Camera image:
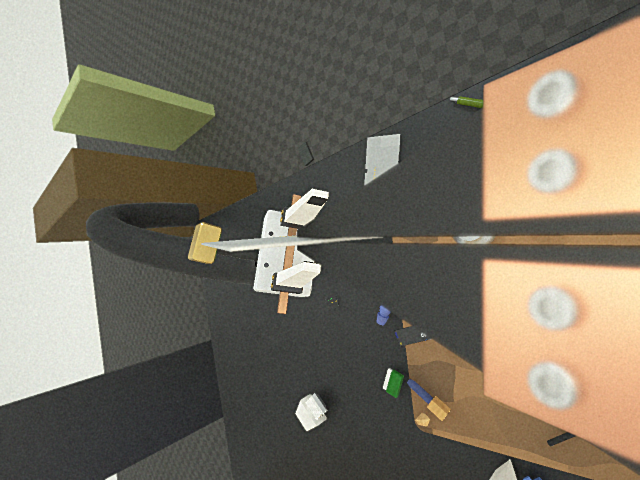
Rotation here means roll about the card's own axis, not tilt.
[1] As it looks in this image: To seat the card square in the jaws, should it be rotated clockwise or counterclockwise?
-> clockwise
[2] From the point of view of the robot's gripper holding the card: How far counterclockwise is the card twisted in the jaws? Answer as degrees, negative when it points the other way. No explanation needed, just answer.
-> 5
